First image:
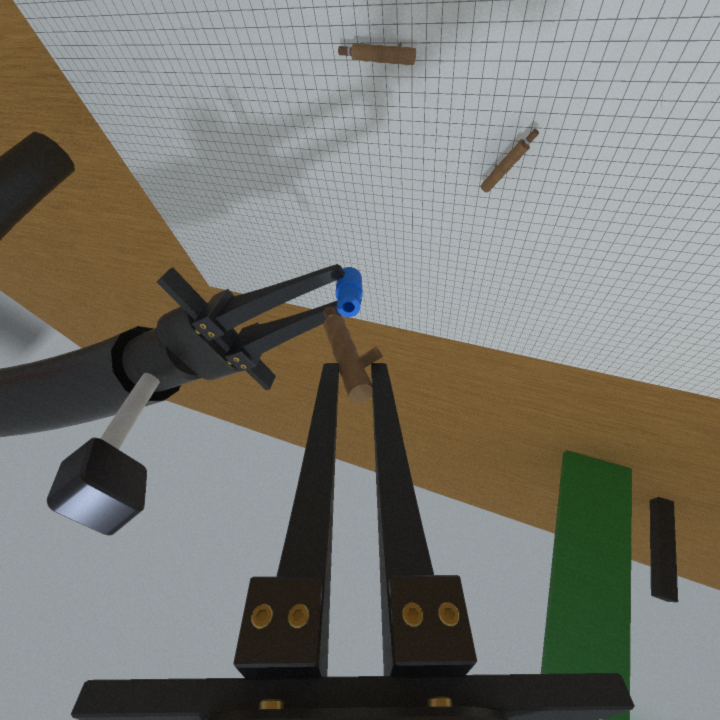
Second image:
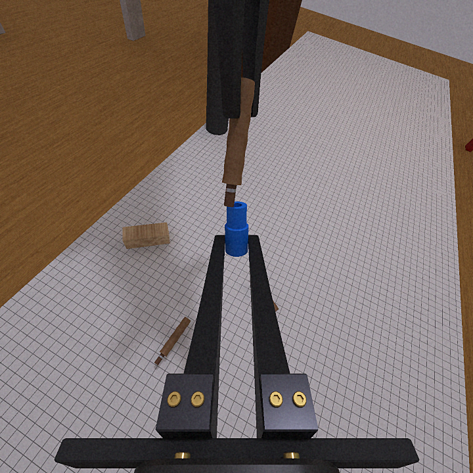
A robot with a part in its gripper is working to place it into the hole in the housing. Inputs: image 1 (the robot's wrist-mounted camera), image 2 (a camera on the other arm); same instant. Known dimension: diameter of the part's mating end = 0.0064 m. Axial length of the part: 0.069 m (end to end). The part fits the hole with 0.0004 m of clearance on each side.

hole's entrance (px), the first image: (348,307)
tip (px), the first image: (329,311)
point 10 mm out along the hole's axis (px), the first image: (348,316)
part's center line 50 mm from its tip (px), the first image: (350,366)
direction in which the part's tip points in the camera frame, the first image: [-0.27, -0.62, 0.74]
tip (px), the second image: (228,206)
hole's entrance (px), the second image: (236,204)
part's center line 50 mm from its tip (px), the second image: (239,119)
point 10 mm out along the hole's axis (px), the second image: (236,190)
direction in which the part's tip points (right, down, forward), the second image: [-0.14, 0.95, 0.27]
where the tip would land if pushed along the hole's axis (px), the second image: (228,210)
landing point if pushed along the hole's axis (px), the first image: (329,308)
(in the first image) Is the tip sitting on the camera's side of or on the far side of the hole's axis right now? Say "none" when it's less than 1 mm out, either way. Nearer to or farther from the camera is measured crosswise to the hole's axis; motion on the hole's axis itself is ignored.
far side
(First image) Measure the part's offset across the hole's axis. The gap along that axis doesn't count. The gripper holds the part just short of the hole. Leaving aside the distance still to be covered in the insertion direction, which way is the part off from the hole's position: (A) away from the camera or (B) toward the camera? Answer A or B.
A
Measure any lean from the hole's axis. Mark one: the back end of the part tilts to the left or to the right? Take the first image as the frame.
right
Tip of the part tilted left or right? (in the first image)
Left
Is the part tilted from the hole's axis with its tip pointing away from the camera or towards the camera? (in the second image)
towards
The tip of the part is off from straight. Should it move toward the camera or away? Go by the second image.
away
